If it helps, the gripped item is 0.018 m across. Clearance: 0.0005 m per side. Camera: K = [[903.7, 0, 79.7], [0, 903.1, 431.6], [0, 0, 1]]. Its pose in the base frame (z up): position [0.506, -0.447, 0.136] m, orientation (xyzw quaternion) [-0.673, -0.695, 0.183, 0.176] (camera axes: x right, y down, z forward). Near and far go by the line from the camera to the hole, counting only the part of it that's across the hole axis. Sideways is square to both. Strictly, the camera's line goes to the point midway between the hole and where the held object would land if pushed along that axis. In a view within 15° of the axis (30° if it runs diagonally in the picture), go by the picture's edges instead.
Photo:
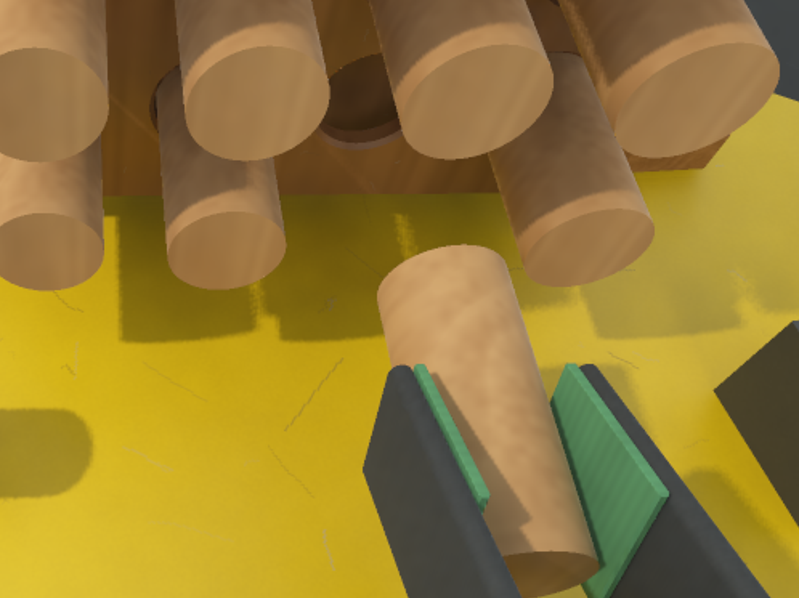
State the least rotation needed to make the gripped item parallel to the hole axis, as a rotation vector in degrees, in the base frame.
[0, 0, 0]

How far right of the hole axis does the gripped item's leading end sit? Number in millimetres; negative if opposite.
3.3

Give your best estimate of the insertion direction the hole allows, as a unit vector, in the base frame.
[-1.00, -0.04, 0.00]

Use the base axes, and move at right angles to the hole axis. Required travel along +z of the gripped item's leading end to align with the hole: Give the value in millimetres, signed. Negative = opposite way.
-2.3

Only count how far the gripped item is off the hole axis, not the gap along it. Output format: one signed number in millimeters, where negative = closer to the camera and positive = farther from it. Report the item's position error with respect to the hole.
-0.9

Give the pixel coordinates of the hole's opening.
x=371, y=104

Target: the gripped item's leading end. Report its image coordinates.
x=440, y=286

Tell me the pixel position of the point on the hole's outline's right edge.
x=429, y=83

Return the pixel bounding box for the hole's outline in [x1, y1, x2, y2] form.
[315, 57, 429, 146]

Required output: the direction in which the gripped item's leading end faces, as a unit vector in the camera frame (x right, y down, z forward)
[-0.01, -0.87, 0.49]

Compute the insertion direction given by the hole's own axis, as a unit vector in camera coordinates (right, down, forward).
[-0.01, -0.87, 0.49]

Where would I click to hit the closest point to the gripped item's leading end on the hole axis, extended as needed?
x=417, y=295

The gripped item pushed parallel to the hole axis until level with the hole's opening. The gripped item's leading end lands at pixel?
x=391, y=92

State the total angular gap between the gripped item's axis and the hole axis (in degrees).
0.1
